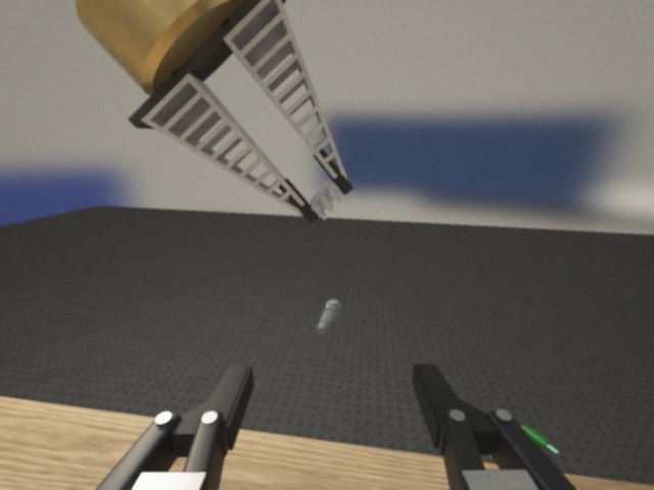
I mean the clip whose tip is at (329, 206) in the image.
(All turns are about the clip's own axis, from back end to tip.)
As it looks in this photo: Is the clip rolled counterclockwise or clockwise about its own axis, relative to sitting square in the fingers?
counterclockwise

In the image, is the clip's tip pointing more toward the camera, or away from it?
toward

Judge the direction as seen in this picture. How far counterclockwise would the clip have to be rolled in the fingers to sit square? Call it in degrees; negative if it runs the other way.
-11
